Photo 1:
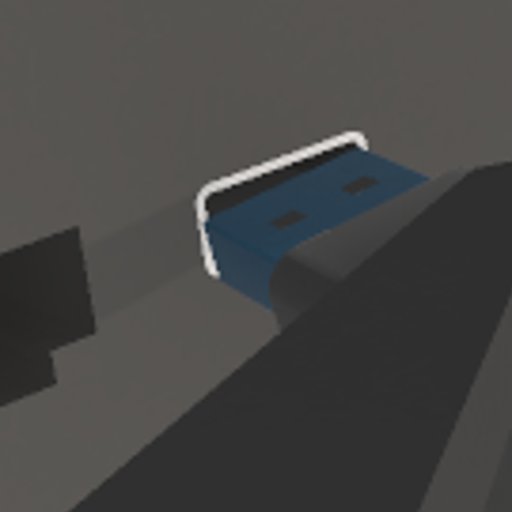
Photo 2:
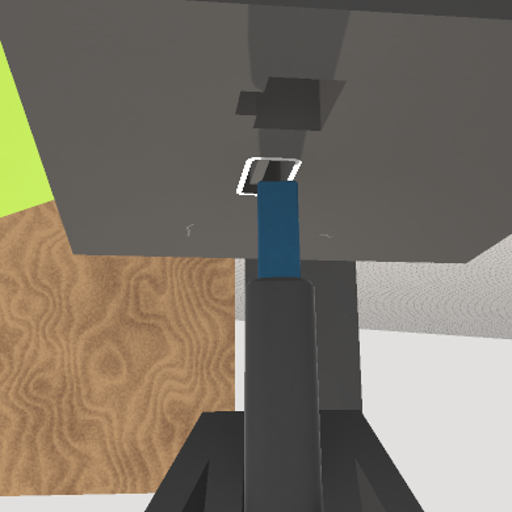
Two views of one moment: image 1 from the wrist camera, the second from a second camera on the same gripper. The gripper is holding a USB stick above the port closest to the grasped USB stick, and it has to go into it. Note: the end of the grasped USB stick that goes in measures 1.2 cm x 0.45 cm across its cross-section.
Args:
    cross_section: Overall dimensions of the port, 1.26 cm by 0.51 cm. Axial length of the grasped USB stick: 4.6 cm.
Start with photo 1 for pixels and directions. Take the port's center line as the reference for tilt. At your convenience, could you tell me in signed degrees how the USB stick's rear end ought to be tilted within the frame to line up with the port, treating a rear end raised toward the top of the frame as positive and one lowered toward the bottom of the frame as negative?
+5°

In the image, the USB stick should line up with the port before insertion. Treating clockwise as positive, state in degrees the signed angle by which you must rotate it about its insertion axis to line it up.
+8°

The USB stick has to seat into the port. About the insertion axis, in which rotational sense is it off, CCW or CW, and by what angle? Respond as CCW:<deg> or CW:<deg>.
CCW:8

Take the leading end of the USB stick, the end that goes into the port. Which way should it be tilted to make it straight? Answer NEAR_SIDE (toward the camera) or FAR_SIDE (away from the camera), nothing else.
NEAR_SIDE

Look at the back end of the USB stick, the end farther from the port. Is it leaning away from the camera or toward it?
Toward it

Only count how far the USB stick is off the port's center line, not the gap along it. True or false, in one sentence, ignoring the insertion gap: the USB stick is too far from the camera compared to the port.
False, it is not too far from the camera.

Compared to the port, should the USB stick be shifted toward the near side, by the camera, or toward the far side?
Toward the far side, 3 mm.
